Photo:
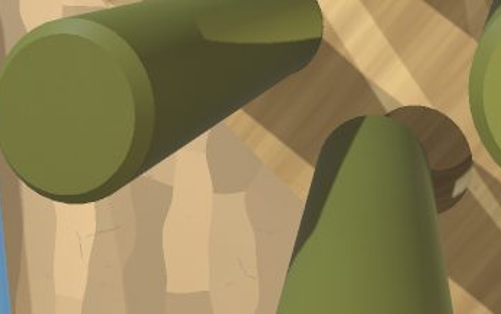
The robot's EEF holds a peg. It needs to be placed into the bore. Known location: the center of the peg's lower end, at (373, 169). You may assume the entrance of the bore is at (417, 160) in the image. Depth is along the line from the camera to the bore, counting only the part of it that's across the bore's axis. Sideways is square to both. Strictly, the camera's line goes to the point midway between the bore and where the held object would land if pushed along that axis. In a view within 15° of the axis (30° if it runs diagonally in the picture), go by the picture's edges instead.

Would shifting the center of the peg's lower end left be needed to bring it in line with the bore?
no
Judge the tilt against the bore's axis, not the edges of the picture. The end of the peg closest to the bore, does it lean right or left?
It leans left.
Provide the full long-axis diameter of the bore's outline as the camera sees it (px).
114 px
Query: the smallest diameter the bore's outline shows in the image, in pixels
104 px
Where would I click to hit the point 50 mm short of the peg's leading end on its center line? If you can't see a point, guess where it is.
(367, 275)
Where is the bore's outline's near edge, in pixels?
(442, 112)
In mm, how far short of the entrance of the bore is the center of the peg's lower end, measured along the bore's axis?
12.5 mm
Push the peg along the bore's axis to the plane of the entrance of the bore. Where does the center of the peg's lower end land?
(382, 153)
